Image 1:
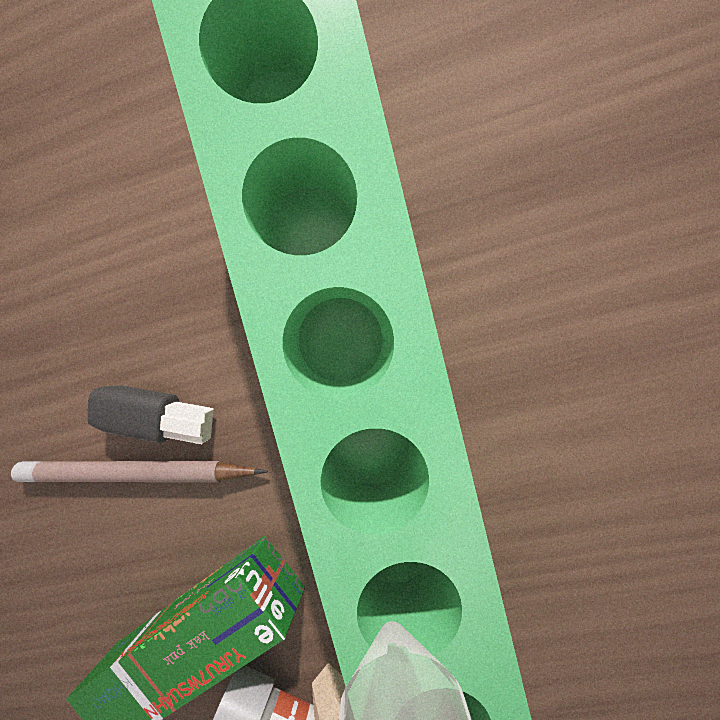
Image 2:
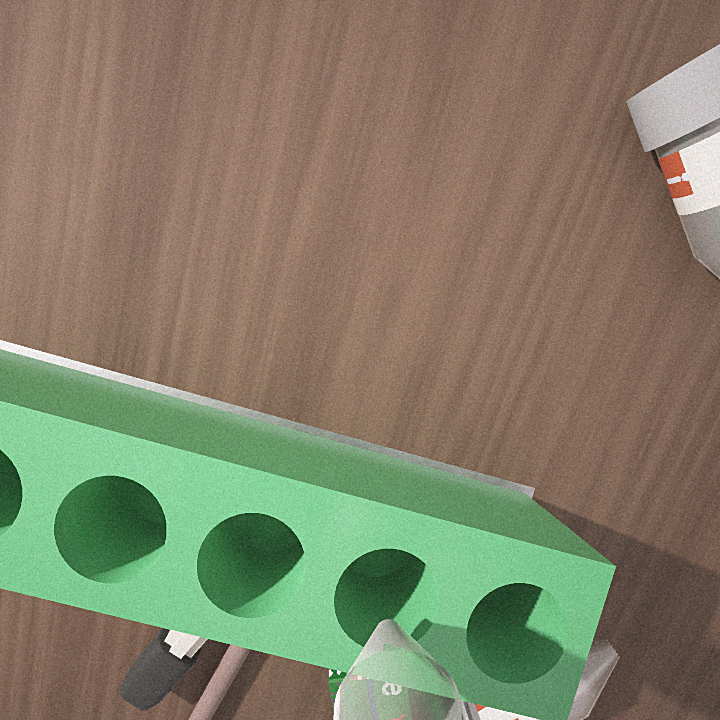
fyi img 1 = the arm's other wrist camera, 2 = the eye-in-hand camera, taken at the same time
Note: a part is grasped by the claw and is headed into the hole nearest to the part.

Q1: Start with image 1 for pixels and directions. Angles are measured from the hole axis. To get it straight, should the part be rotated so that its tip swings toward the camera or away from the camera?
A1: Toward the camera
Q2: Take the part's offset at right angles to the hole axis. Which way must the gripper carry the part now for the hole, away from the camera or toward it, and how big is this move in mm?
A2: Toward the camera, 1.7 mm.
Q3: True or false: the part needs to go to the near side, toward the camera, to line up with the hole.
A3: True
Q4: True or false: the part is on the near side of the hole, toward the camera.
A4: False
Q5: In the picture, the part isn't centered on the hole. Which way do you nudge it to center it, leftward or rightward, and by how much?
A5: Rightward, 4.8 mm
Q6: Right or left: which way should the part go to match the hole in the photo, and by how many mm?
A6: Right, 4.8 mm
